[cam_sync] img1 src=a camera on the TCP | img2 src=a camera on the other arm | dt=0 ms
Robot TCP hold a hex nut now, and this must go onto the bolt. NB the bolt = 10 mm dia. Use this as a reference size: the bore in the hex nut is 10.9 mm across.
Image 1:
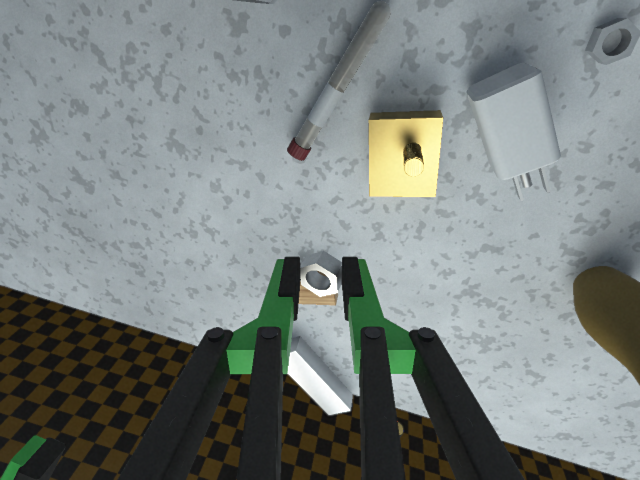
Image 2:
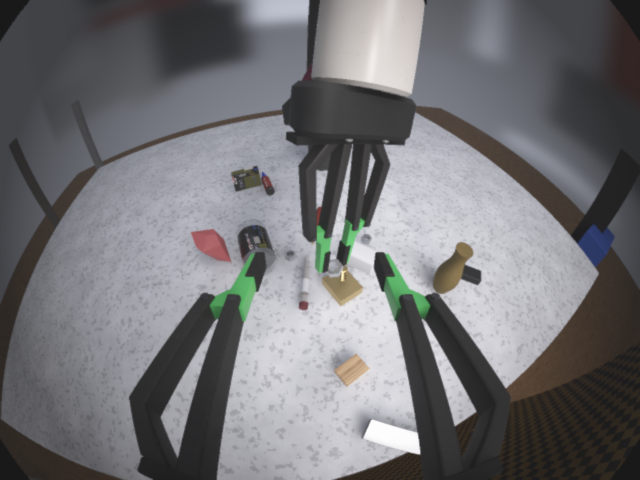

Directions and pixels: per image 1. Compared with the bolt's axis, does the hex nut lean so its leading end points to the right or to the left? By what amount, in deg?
10 degrees right

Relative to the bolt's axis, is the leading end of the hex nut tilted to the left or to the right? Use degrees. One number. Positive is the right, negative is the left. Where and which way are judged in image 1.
10

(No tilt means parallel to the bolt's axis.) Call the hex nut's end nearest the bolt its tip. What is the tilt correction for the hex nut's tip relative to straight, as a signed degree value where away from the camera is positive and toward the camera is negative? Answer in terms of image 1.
+6°

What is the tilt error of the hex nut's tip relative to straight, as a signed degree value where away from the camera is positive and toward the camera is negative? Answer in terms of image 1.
-6°

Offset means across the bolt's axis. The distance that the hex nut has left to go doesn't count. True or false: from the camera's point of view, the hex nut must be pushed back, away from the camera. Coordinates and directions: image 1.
False

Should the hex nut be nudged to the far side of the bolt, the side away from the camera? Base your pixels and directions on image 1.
No

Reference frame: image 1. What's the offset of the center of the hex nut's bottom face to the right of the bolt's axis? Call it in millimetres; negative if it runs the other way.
-33.4

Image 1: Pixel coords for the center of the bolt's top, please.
x=413, y=167

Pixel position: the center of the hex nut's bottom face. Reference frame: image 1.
x=325, y=267

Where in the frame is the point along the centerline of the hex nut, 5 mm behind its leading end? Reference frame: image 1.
x=321, y=274

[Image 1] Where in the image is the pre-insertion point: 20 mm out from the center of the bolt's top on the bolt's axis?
x=415, y=184

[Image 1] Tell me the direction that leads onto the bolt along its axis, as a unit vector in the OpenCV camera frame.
[0.18, -0.53, 0.83]

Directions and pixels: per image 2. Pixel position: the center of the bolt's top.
x=344, y=268

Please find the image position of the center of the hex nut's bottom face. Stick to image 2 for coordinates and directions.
x=334, y=270

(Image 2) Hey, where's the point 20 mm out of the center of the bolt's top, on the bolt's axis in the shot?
x=345, y=258

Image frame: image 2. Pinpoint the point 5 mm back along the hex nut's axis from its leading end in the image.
x=333, y=267

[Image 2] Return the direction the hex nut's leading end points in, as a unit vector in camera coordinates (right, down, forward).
[0.12, 0.54, 0.84]

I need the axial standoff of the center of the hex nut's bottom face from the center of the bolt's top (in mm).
51.7

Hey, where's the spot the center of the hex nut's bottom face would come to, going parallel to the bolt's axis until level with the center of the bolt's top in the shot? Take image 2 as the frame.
x=332, y=294

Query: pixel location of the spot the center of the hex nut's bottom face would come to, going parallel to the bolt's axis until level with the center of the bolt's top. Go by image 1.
x=341, y=209

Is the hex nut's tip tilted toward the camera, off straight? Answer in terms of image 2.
No.
